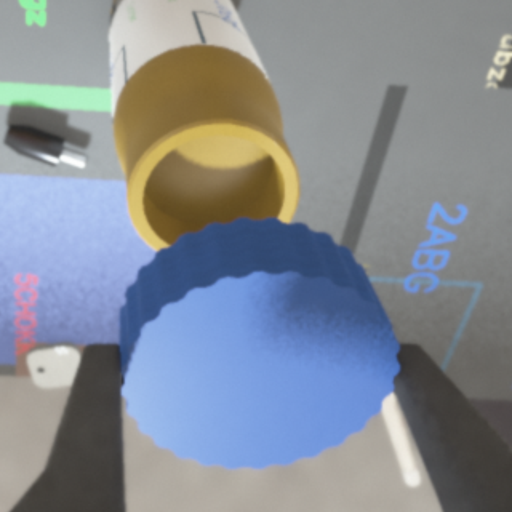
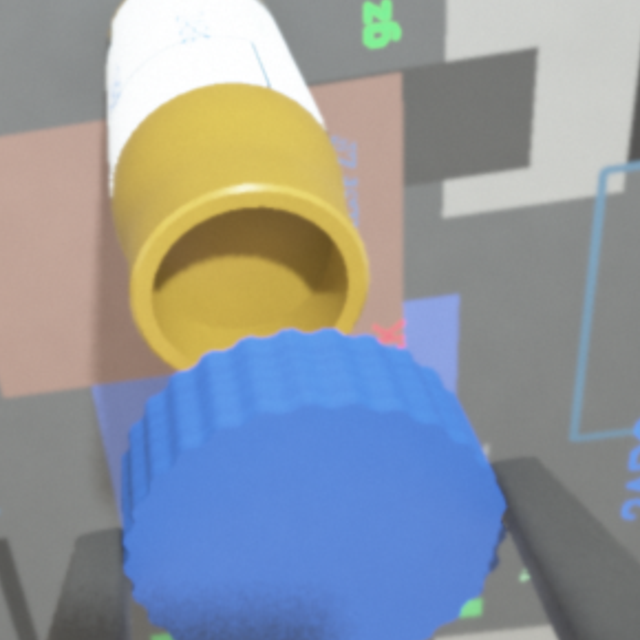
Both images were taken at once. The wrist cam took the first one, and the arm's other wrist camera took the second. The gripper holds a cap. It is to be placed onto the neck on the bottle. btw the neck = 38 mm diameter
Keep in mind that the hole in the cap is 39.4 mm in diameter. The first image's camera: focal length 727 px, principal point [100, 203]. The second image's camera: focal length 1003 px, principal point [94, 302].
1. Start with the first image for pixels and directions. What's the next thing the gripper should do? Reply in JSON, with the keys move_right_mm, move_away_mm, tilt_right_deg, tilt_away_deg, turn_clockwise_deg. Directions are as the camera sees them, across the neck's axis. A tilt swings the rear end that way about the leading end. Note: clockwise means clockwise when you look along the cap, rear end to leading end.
{"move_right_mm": -0.1, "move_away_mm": 0.7, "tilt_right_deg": 0, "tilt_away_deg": 0, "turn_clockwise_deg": 0}
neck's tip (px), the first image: [213, 198]
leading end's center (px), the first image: [244, 321]
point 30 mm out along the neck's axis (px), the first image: [234, 286]
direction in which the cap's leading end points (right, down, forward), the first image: [0.00, -0.54, 0.84]
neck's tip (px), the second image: [249, 294]
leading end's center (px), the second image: [292, 470]
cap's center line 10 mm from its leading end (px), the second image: [307, 529]
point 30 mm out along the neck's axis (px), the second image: [278, 414]
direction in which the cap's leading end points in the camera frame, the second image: [0.00, -0.54, 0.84]
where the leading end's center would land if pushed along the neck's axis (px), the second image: [250, 297]
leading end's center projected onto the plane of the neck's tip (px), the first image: [213, 196]
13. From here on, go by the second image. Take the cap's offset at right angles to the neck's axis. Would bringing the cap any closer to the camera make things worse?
No
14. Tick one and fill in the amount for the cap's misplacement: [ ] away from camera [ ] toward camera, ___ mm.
Away from camera, 0.7 mm
